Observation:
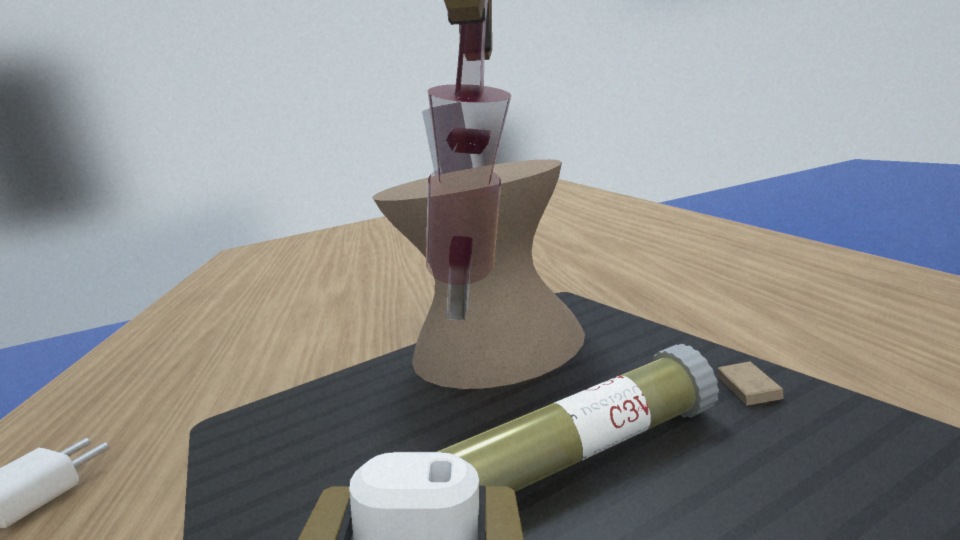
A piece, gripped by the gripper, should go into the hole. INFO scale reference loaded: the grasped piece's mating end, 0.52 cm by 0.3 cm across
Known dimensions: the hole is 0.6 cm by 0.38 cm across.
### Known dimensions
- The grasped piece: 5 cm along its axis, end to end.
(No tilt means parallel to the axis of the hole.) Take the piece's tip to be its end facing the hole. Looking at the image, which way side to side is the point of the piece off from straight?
Left

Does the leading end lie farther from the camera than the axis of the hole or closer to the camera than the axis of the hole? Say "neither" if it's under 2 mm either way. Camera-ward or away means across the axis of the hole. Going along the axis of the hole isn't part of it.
neither

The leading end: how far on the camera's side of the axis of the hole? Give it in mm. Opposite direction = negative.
+0.5

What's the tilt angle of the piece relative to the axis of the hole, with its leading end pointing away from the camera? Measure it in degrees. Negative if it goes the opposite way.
+10.7

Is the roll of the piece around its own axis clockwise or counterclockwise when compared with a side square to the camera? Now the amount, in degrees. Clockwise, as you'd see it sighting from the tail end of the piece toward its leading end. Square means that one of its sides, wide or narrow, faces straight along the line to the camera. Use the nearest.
4.6 degrees clockwise

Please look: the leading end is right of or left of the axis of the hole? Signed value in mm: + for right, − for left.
+3.3

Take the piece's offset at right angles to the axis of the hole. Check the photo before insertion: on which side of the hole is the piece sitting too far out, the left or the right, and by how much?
The right, 3.3 mm

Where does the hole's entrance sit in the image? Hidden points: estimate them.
(440, 470)

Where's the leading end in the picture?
(457, 311)

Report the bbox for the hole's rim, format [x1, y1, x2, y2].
[428, 459, 451, 481]

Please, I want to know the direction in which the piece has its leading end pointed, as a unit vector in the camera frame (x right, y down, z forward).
[-0.07, 0.89, 0.45]

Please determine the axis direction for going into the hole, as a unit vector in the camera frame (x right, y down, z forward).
[0.00, 0.96, 0.28]

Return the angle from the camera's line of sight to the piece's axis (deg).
58.9

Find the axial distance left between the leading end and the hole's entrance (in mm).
29.2

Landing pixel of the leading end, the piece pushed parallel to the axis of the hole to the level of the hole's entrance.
(459, 471)
